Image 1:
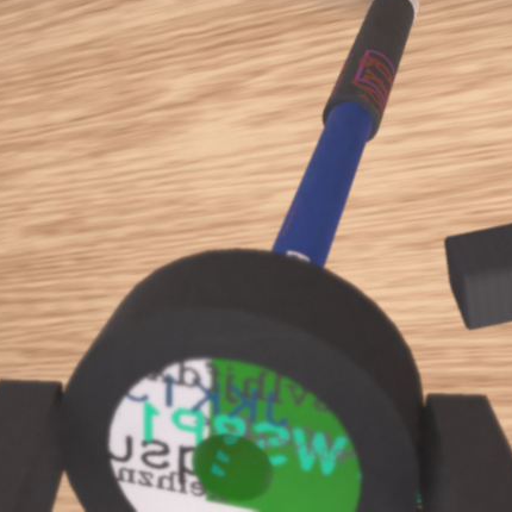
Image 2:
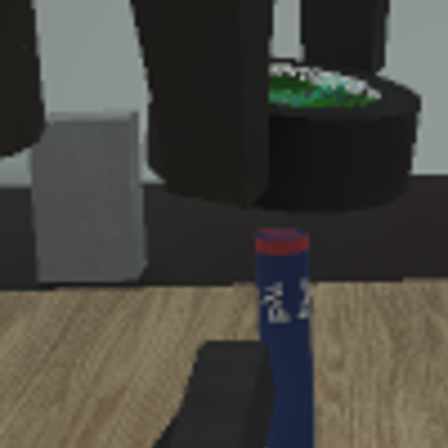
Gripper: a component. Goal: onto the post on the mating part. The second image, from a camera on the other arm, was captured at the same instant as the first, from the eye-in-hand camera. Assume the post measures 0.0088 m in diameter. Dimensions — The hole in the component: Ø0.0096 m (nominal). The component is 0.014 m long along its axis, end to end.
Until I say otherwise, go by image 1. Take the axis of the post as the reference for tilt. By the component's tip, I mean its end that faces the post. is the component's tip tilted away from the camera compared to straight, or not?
yes
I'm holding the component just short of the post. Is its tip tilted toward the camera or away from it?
Away from the camera.
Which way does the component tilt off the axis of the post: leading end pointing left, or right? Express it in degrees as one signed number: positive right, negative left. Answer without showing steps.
-1
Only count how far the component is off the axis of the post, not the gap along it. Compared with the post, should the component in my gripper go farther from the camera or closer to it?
It should go farther from the camera.
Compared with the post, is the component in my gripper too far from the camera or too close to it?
It's too close to the camera.
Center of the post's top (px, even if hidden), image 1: [269, 333]
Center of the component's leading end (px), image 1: [259, 390]
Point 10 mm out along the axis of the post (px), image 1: [248, 386]
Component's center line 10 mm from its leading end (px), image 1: [240, 443]
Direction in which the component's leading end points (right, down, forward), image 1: [0.18, -0.37, 0.91]
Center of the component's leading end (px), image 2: [277, 170]
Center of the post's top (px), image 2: [281, 234]
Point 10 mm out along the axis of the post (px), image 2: [279, 172]
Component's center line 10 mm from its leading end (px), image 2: [284, 109]
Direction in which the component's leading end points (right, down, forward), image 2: [-0.16, 0.93, 0.34]
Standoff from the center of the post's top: 11 mm
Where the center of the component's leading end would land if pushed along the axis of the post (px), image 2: [279, 236]
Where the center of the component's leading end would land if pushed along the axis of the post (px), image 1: [280, 333]
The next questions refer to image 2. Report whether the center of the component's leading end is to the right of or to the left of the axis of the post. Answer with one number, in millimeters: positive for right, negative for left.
0
